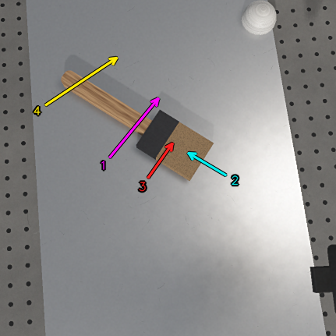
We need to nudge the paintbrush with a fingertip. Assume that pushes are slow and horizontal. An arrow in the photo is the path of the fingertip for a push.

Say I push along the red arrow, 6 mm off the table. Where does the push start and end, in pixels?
From [148, 177] to [172, 143]

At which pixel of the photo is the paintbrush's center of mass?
[146, 127]

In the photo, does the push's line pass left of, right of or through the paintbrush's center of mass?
Right of it

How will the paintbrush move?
It slides, and turns counterclockwise by about 15° (seen from above).
